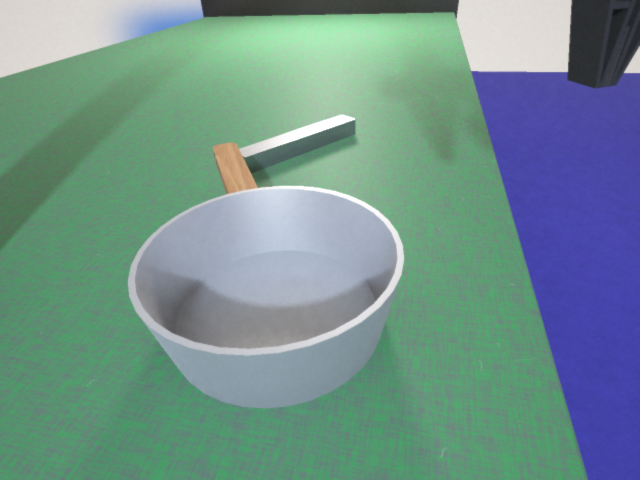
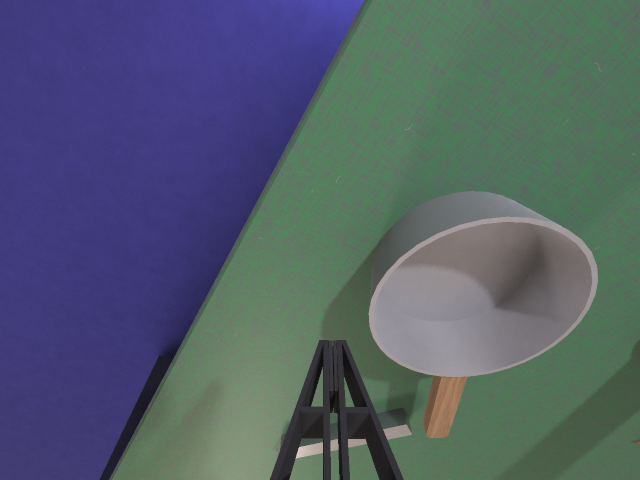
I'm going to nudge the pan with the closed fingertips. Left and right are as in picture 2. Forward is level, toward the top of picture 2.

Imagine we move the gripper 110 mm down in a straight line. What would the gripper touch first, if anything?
Nothing
